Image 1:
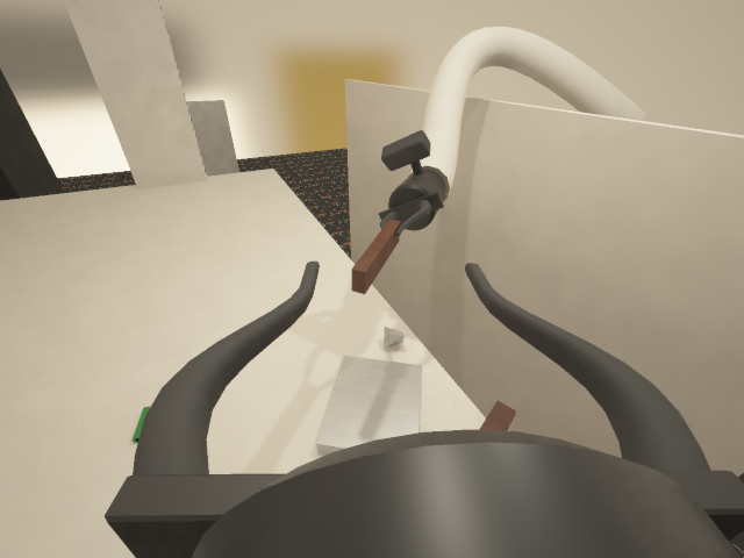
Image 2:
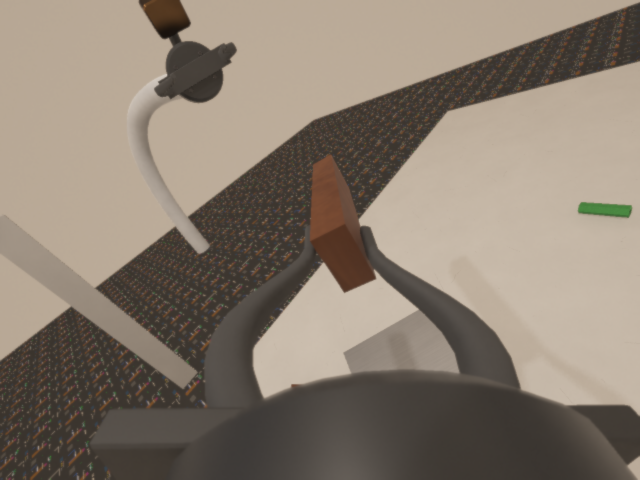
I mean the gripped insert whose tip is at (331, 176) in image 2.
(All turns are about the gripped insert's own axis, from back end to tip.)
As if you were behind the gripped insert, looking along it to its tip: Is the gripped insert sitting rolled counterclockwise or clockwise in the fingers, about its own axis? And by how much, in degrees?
31° counterclockwise
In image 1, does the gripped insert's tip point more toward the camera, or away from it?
Toward
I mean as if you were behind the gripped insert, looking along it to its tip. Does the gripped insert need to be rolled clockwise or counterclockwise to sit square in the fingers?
Clockwise
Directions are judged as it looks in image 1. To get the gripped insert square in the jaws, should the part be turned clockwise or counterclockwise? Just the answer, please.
Counterclockwise
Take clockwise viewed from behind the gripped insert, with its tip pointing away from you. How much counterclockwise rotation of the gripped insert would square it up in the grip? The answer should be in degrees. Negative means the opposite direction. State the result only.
-31
